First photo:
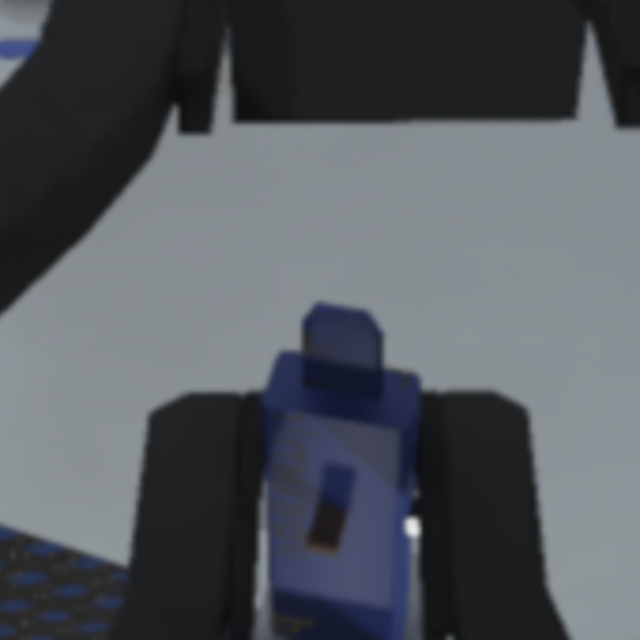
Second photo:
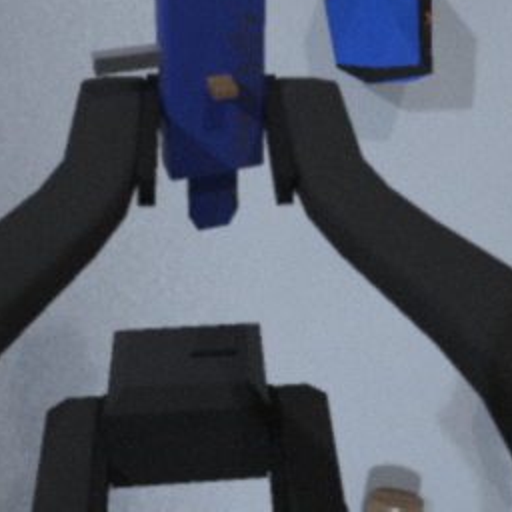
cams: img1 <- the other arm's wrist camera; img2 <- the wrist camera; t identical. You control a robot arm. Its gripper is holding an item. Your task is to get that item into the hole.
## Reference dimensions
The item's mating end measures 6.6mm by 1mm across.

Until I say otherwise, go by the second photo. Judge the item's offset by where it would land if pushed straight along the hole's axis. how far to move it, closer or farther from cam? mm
farther, 2 mm

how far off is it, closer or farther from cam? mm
closer, 2 mm

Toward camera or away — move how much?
2 mm away from the camera.

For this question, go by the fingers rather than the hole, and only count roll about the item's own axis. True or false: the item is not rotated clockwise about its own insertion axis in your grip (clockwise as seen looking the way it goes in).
True

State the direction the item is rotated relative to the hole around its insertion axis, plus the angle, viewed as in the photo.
counterclockwise, 14°
